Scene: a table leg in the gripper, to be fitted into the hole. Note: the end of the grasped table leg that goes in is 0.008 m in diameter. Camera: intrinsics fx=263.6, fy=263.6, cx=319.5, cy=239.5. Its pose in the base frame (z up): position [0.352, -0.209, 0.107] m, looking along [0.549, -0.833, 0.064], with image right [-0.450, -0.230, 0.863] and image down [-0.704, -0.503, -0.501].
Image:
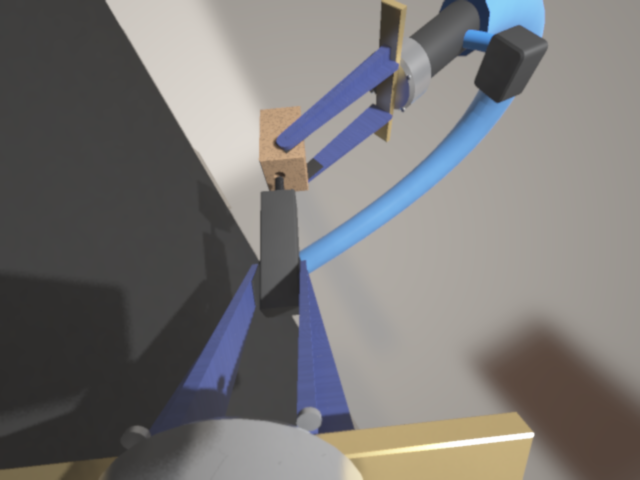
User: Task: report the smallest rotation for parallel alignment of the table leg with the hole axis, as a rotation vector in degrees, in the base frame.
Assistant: [0, 0, 0]

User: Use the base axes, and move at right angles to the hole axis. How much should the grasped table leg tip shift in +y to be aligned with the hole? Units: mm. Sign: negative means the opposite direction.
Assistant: -3.7

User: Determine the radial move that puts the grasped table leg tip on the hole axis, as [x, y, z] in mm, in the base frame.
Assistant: [0.5, -3.7, -0.6]

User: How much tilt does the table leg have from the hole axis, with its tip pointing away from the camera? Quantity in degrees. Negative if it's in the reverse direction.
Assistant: 0

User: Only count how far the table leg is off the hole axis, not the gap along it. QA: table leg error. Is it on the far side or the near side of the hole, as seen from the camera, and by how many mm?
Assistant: Near side, 3.7 mm

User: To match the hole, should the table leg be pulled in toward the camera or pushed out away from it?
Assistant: Pushed out

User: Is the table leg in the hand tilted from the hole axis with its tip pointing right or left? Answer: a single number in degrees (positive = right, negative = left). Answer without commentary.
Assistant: 0
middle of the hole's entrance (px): (279, 175)
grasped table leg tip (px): (279, 179)
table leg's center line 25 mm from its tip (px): (279, 204)
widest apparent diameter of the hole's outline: 11 px
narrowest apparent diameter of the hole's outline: 7 px
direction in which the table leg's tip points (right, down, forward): [-0.09, -0.88, 0.47]
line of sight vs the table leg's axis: 49°
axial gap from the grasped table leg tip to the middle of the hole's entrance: 7.2 mm
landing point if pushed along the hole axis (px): (279, 172)
